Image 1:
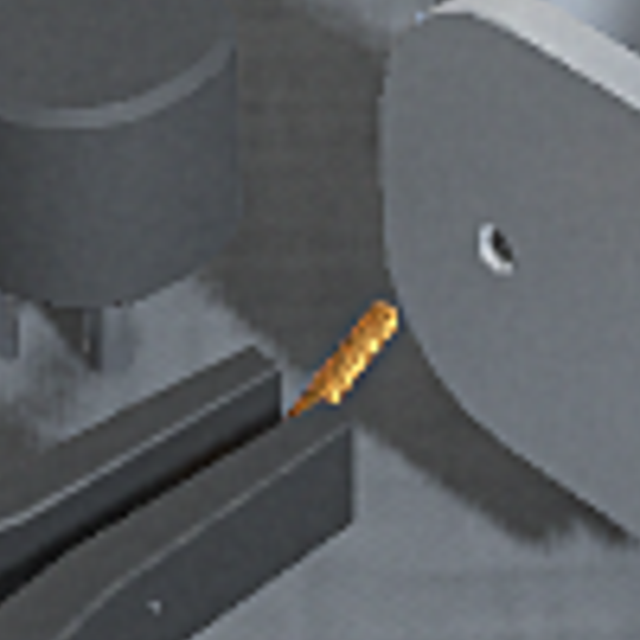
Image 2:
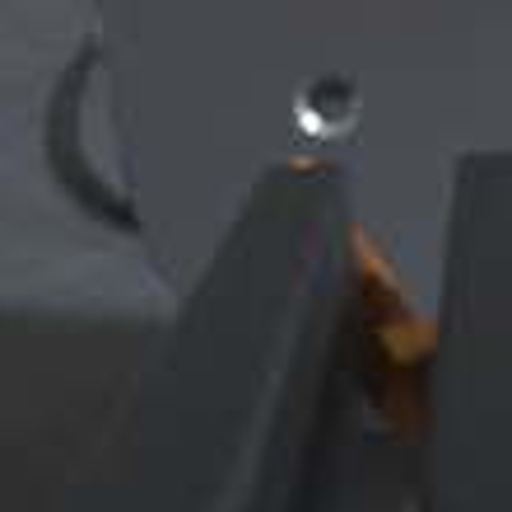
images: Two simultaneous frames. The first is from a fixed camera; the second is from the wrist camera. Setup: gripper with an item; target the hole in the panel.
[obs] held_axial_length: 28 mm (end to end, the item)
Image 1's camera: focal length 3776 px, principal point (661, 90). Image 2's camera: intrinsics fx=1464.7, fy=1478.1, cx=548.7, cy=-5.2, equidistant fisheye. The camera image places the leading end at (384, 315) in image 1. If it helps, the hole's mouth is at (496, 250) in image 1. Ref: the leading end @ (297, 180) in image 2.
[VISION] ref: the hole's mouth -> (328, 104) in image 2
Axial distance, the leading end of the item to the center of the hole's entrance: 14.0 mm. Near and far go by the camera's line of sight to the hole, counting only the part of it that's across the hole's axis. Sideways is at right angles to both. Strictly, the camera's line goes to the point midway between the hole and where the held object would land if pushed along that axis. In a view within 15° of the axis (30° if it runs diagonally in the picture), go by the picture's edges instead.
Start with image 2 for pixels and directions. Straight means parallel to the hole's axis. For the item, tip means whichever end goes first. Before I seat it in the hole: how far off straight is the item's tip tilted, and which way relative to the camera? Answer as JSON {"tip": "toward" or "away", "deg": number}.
{"tip": "away", "deg": 9}

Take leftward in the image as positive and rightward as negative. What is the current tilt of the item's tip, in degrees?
19°
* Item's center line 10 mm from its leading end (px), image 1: (333, 381)
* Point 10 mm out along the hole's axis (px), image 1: (417, 297)
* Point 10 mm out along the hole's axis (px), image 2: (308, 157)
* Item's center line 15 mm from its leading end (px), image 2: (358, 281)
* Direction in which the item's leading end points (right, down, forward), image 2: [-0.37, -0.23, 0.90]
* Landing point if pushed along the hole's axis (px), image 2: (327, 104)
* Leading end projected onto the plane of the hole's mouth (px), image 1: (495, 250)

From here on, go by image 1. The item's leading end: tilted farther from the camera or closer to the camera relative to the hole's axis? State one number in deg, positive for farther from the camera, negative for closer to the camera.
14

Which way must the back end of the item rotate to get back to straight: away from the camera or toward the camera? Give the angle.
Away from the camera, 14°

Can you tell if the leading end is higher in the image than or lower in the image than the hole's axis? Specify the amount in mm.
0.1 mm higher
